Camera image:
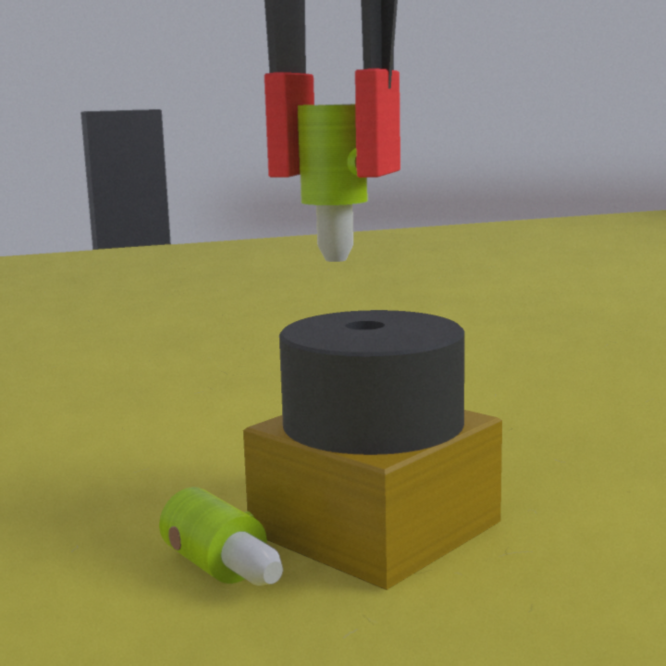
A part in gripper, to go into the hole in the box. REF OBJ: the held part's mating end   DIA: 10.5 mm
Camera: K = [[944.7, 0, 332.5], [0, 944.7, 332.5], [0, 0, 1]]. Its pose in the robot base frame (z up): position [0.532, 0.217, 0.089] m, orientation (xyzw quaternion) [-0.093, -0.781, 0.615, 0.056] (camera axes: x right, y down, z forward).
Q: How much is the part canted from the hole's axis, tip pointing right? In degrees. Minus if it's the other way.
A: 0
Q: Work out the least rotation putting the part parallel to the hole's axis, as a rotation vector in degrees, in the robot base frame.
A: [0, 0, 0]
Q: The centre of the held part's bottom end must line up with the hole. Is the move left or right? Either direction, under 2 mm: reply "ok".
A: Right
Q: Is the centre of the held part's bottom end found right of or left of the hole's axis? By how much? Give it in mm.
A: 8.2 mm left
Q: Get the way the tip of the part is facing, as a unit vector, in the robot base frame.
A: [0.00, 0.00, -1.00]
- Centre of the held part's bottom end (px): (335, 260)
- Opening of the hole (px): (365, 325)
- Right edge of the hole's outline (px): (385, 324)
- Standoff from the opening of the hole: 20.1 mm
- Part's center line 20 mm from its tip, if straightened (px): (334, 191)
